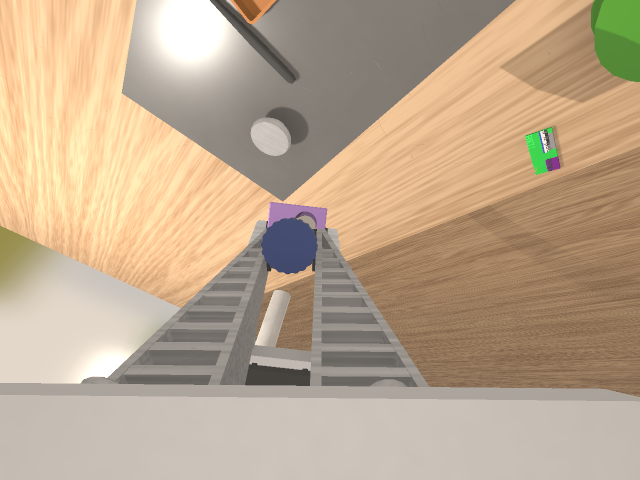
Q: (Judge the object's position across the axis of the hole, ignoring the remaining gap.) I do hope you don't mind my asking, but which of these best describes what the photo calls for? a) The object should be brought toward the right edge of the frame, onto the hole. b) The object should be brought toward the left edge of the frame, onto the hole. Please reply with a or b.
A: b
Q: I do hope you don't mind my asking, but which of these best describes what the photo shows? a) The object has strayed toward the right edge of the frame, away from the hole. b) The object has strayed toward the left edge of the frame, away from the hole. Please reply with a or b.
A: a
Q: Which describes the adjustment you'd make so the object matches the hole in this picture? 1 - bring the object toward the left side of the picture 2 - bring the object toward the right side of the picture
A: 1
